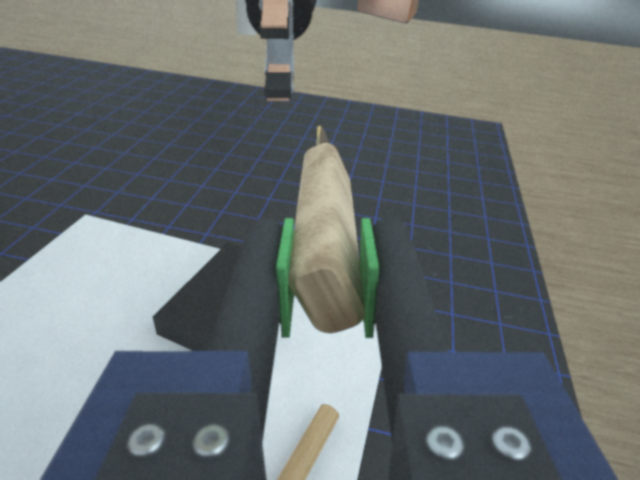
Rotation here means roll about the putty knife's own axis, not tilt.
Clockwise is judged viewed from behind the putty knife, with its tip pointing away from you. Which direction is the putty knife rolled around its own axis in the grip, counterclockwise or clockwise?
counterclockwise
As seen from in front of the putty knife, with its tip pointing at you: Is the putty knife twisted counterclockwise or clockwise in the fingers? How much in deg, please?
24 degrees clockwise
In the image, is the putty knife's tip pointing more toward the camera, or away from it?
away
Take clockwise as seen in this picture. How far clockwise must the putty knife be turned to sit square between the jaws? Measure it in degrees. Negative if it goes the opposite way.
24
